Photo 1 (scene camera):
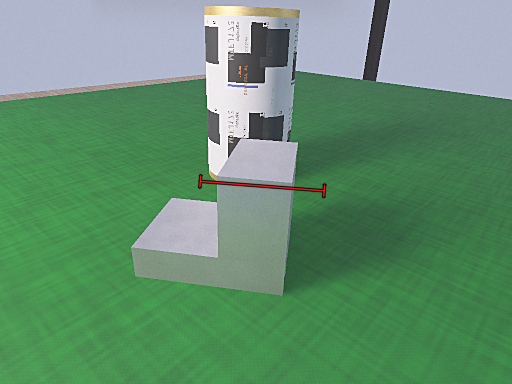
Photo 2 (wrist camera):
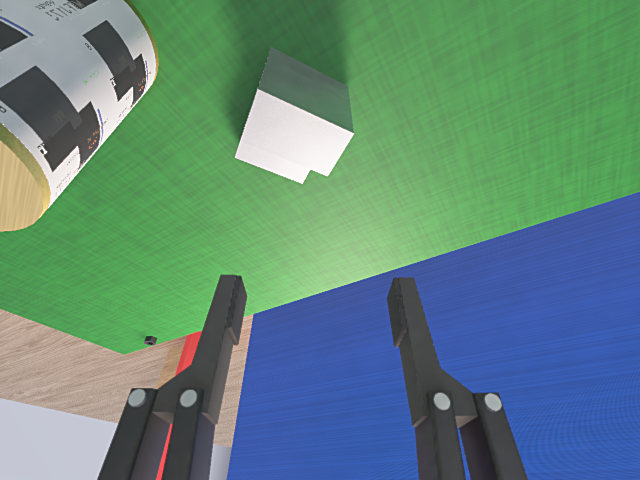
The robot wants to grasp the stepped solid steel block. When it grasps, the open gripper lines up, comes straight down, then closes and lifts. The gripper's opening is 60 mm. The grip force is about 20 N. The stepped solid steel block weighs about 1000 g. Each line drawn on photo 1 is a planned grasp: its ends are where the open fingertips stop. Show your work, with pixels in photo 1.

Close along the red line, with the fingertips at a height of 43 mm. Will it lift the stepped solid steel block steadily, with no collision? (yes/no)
Open fingertips: (200, 181) and (324, 190)
Way in: clear.
The fingers overlap it by 15 mm from their tips.
Width at the pads: 30 mm
Once gripped, the pads press on it head-on.
Weight: about 1000 g
Center of mass: (239, 219), 11 mm horizontally from the middle of where it's gripped
The pads can hold that.
Answer: yes
